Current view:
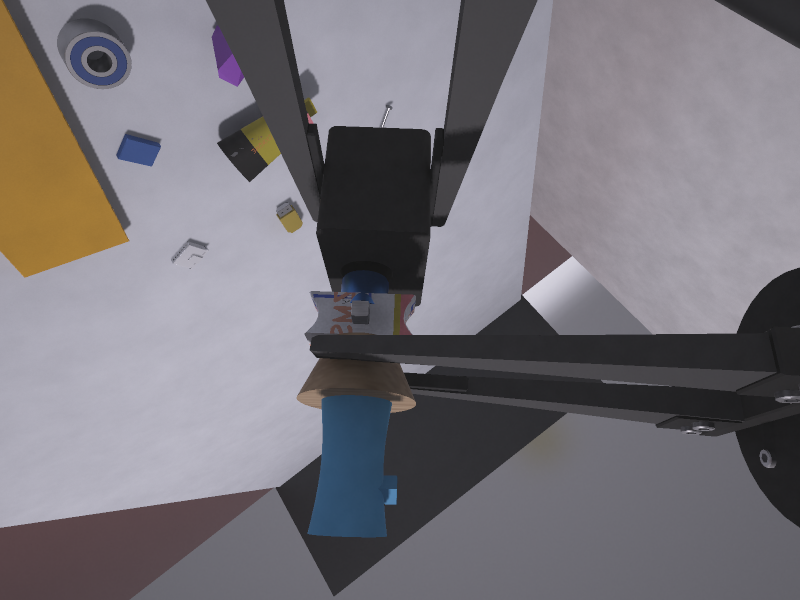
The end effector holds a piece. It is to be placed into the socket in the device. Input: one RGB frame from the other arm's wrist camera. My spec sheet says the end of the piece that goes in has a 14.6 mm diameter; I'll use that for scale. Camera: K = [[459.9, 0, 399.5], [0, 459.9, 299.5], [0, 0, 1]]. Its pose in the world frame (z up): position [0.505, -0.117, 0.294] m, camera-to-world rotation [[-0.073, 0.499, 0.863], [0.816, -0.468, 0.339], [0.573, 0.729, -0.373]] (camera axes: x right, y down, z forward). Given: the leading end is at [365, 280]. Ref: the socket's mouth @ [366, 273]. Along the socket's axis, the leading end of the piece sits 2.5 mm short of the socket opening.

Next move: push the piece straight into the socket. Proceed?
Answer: Yes. It's lined up and straight, so slide it straight in.

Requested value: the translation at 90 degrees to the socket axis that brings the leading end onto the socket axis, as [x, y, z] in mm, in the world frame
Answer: [-0.1, 0.2, 0.2]

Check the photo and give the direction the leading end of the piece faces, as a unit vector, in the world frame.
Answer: [-0.10, 0.59, -0.80]

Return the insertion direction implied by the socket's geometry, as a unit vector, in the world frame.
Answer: [-0.11, 0.59, -0.80]

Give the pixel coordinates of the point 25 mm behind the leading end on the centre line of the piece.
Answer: [360, 357]

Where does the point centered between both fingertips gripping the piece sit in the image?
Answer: [328, 363]

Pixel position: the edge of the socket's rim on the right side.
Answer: [393, 275]

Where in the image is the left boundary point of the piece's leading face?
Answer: [343, 279]

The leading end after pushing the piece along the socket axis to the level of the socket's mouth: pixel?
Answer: [366, 273]

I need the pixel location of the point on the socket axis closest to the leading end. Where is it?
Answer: [366, 280]

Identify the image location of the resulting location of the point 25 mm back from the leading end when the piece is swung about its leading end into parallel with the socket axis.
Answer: [360, 357]

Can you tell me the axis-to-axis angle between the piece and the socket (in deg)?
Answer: 0
